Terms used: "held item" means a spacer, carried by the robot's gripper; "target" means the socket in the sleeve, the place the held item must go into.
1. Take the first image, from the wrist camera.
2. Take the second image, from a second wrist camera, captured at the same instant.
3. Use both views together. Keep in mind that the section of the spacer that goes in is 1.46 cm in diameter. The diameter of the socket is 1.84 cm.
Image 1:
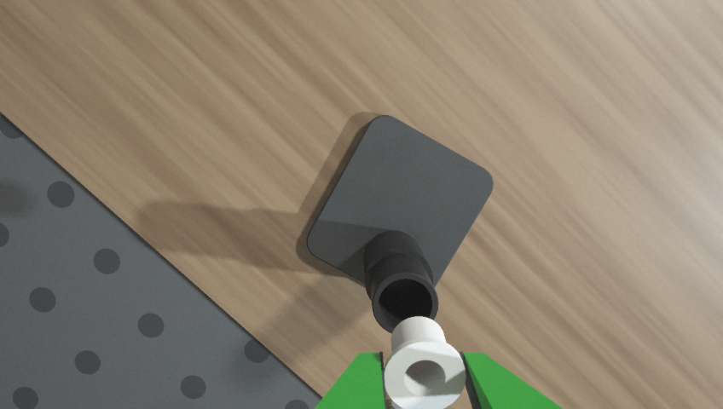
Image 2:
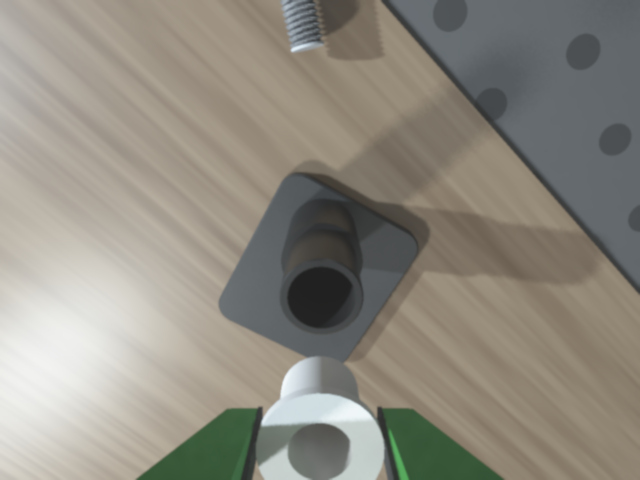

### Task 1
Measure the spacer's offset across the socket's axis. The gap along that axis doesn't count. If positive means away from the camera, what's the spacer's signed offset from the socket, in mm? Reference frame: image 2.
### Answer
+2.4 mm

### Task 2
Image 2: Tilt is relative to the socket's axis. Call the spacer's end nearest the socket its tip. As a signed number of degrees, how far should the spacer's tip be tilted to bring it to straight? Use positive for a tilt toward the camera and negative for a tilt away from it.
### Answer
+7°

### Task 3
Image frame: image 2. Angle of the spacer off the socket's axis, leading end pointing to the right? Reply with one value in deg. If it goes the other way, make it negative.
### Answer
0
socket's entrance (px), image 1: (405, 304)
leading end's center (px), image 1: (417, 340)
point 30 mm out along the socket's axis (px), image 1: (415, 341)
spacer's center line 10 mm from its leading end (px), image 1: (421, 361)
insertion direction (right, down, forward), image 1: [-0.01, -0.15, 0.99]
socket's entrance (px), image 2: (321, 298)
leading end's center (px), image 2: (320, 391)
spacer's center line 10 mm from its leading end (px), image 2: (320, 423)
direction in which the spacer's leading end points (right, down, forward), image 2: [0.00, -0.20, 0.98]
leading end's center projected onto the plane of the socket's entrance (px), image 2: (321, 306)
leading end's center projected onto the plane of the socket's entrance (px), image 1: (405, 298)

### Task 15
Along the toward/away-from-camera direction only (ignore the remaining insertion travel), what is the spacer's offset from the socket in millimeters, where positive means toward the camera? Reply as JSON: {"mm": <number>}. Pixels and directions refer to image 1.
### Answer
{"mm": 2.3}

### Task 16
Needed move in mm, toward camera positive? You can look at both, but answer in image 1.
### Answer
-2.3 mm

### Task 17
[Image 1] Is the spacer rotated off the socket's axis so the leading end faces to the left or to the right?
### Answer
right

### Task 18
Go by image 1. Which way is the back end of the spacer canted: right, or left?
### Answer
It's canted left.
